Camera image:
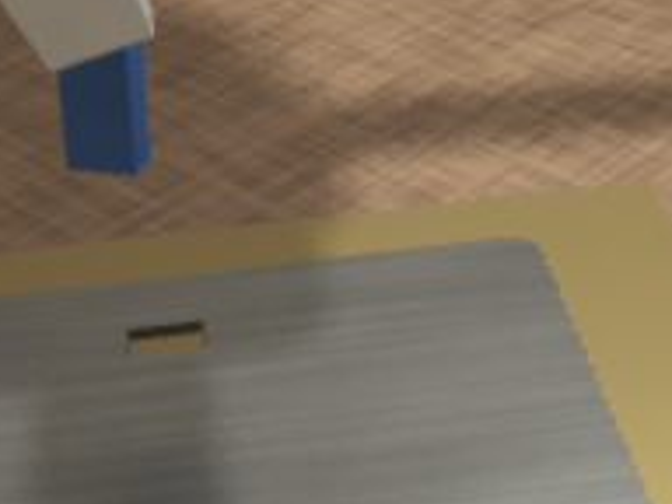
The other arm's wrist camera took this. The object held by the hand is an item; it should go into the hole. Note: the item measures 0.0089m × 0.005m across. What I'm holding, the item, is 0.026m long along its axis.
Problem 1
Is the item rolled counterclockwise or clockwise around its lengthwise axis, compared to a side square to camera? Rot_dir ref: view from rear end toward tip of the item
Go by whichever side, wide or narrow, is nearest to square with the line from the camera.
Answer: Clockwise
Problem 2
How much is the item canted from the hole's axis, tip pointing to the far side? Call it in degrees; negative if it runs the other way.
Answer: -10.4
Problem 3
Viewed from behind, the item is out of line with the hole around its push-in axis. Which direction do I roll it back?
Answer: Counterclockwise
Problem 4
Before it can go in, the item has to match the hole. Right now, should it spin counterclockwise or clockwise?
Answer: counterclockwise
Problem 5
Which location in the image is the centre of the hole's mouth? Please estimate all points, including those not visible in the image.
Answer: (165, 337)
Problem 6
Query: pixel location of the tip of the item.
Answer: (109, 167)
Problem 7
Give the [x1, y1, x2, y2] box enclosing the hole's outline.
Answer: [127, 318, 204, 356]
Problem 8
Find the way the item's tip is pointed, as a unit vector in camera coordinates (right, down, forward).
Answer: [0.00, 0.88, 0.47]
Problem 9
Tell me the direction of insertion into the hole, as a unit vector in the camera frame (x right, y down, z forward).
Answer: [0.04, 0.77, 0.63]
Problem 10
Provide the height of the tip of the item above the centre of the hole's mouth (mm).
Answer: 28 mm
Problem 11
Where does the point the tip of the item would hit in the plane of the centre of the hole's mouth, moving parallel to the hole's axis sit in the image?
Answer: (141, 343)
